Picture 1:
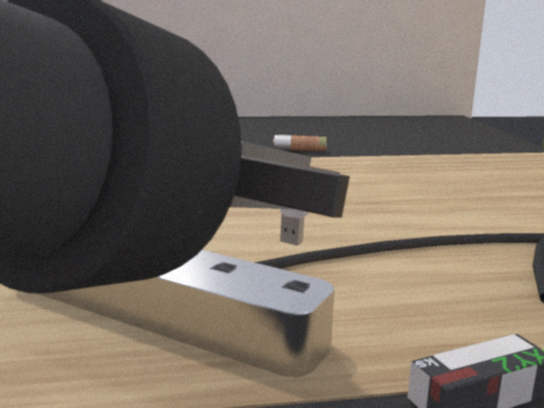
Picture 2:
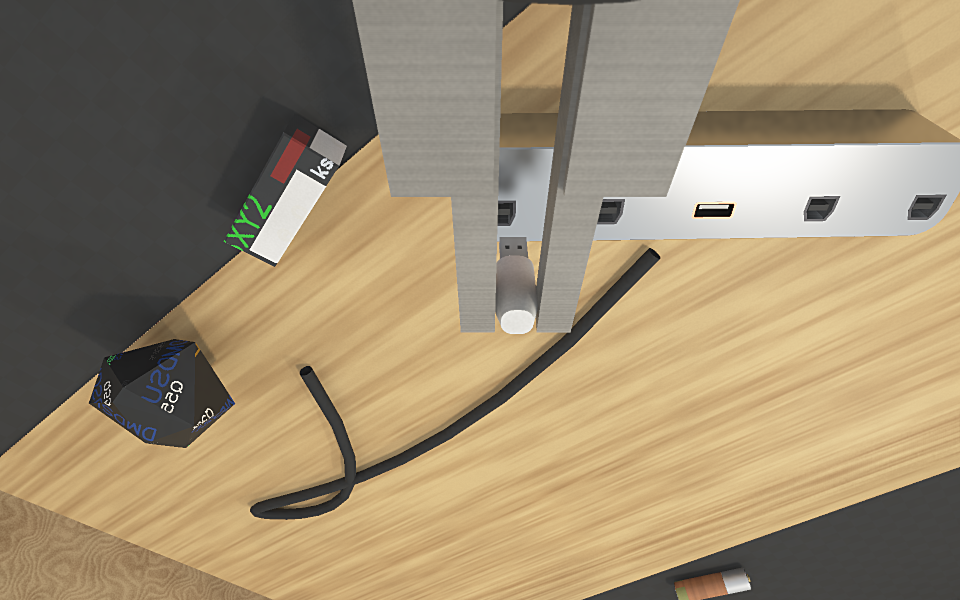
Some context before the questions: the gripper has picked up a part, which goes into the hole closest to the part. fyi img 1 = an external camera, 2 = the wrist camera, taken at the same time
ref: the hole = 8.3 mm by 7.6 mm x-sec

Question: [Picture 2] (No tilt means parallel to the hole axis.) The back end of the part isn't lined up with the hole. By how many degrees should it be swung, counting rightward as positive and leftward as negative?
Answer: +1.5°
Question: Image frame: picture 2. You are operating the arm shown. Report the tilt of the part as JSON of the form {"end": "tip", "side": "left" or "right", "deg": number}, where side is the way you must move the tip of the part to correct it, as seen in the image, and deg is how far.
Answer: {"end": "tip", "side": "left", "deg": 1.5}
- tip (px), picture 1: (292, 241)
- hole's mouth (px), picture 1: (297, 285)
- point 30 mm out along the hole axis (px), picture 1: (299, 216)
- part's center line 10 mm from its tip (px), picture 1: (294, 217)
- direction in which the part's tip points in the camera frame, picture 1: [-0.05, 0.95, 0.32]
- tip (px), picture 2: (512, 246)
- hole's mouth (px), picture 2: (500, 213)
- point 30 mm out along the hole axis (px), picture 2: (505, 267)
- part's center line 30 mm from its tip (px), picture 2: (516, 311)
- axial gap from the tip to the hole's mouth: 18.9 mm
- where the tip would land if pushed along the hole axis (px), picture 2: (508, 213)
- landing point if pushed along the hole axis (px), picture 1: (291, 284)
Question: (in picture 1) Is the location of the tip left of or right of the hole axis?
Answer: left
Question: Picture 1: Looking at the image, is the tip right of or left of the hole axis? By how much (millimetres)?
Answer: left, 2.4 mm
